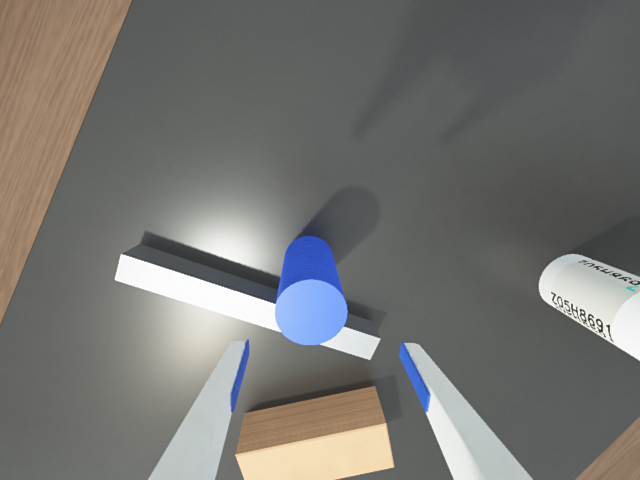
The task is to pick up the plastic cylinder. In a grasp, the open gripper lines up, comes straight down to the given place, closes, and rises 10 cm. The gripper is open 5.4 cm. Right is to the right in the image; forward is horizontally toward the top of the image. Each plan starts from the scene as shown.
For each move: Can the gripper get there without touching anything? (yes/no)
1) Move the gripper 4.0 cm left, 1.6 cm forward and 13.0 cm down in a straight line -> yes
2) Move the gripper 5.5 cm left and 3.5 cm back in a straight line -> yes
